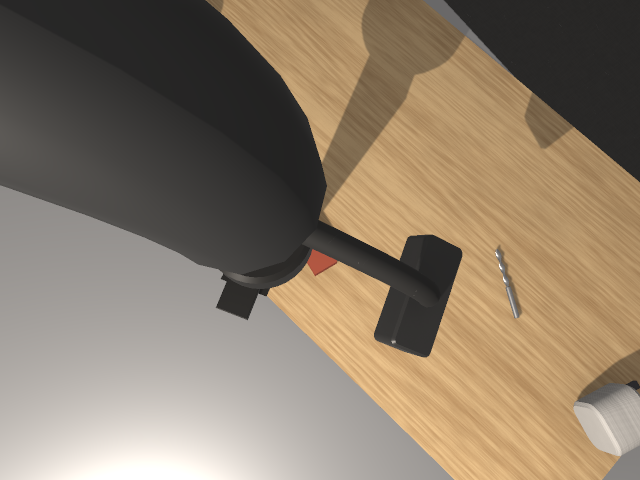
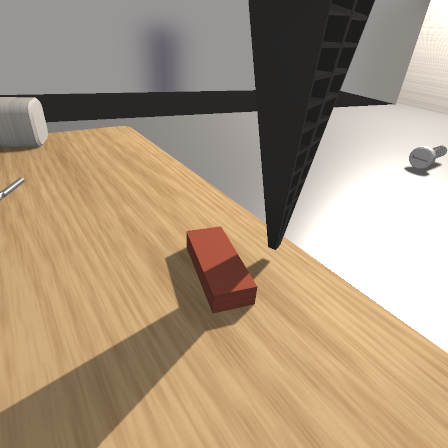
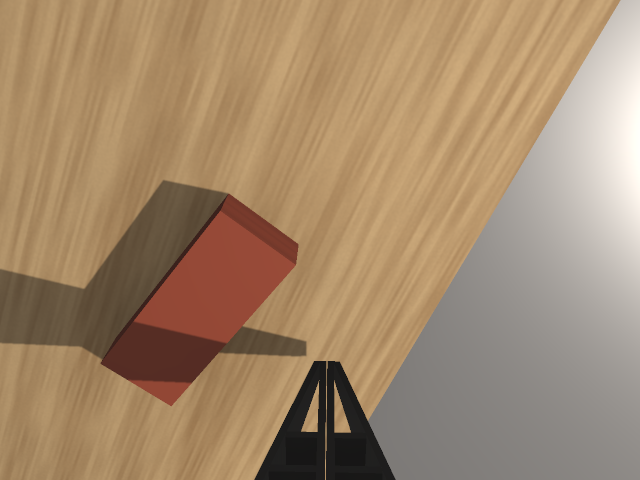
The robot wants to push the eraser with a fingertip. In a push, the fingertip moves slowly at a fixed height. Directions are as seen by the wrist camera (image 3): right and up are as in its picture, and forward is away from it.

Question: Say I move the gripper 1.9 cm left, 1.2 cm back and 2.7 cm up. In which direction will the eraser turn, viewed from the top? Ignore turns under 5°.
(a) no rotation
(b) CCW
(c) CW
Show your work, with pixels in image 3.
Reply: The push goes from [326, 368] to [247, 265].
In image 3, it goes mostly up.
The center of mass is at [198, 304].
The push's line passes right of the center of mass.
Pushing up, right of the center of mass, turns it counterclockwise.
Answer: b
